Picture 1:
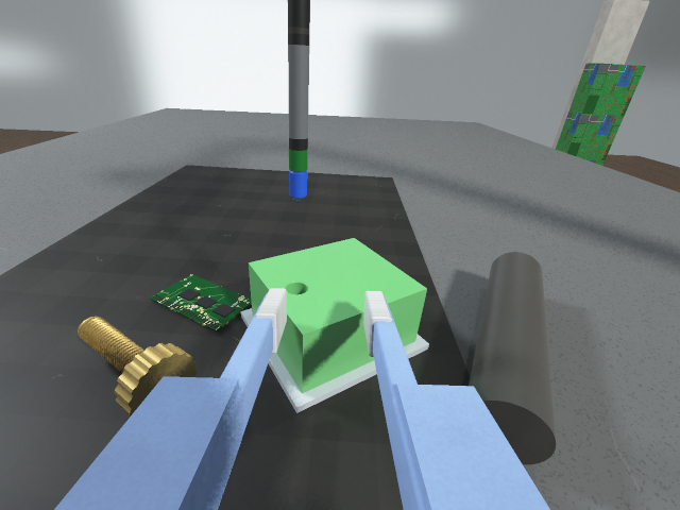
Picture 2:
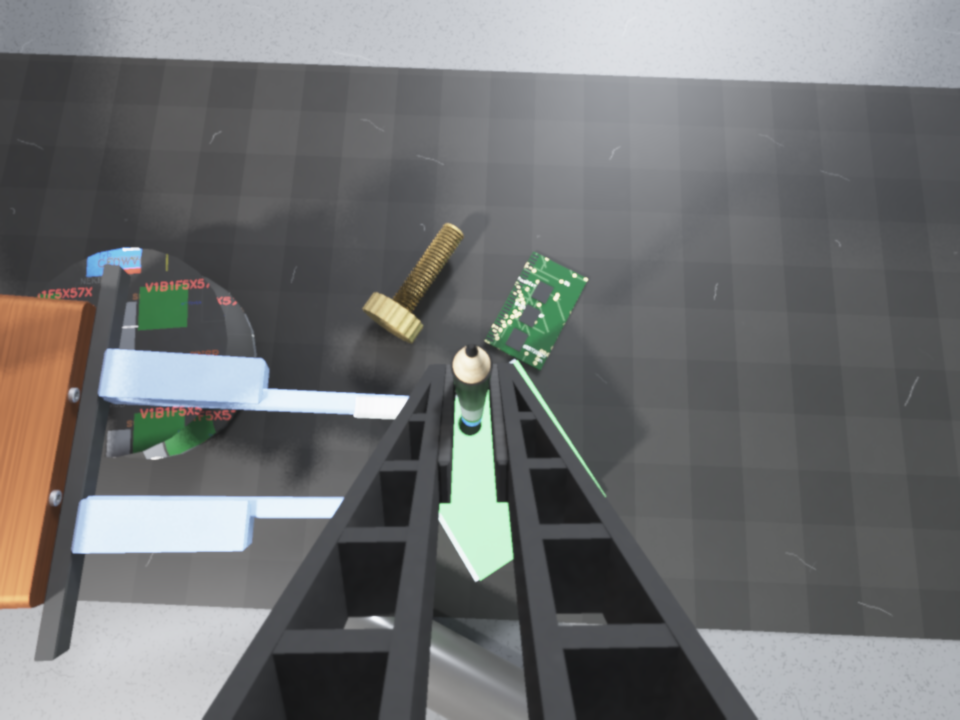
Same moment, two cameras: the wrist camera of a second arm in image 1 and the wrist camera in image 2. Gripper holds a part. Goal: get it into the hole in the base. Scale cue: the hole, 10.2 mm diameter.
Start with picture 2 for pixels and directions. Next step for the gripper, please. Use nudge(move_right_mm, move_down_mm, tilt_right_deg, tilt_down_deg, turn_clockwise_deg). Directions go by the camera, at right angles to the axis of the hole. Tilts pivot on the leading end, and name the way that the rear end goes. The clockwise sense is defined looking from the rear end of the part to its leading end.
nudge(-1.0, -0.4, 0, 0, 0)
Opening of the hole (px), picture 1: (296, 287)
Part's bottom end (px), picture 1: (298, 196)
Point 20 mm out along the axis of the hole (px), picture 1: (296, 249)
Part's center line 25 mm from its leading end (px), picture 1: (298, 133)
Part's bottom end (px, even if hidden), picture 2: (472, 415)
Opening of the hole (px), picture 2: (470, 423)
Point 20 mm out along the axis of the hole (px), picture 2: (469, 419)
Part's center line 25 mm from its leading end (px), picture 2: (472, 408)
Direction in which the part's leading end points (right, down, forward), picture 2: [0.00, 0.20, 0.98]
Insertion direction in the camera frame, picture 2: [0.00, 0.20, 0.98]
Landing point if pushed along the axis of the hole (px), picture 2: (472, 424)
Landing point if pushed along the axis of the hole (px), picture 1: (297, 286)
